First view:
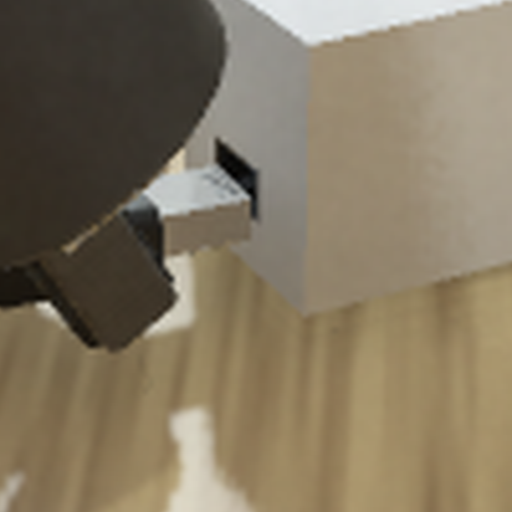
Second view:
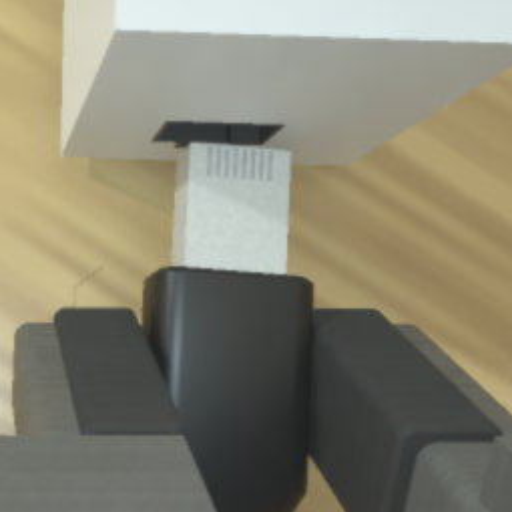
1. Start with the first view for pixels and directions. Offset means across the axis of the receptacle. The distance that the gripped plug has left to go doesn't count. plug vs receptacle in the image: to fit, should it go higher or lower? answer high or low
high

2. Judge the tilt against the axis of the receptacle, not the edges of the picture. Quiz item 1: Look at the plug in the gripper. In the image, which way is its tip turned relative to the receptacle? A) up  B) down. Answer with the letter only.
B

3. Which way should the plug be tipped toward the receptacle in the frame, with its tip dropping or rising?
rising

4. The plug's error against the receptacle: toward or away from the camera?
Toward

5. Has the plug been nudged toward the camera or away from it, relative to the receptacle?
Toward it

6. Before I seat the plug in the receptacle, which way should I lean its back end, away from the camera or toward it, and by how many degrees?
Toward the camera, by 2 degrees.

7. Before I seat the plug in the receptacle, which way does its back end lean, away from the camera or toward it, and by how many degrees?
Away from the camera, by 2 degrees.

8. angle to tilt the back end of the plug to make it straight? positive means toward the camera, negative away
+2°
